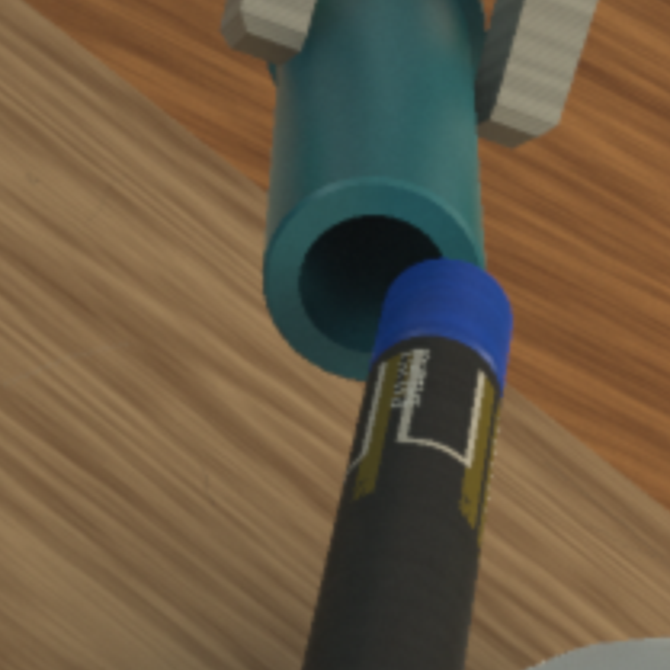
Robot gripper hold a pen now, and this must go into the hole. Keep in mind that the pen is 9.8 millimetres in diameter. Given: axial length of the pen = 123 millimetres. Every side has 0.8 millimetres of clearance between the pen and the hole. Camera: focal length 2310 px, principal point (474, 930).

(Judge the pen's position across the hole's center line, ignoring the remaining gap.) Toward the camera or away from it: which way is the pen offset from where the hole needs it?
Away
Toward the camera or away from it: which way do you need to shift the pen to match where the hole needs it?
Toward
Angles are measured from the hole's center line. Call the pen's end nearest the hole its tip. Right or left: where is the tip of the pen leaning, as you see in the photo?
right
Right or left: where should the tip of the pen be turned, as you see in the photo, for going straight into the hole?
left
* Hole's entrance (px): (374, 285)
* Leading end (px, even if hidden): (448, 312)
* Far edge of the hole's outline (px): (376, 353)
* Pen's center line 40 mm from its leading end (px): (391, 627)
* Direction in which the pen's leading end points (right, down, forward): [0.08, -0.68, 0.73]
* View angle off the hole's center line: 28 deg
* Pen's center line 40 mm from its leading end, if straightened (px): (462, 629)
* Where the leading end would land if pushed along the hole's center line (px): (448, 298)
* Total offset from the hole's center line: 6 mm
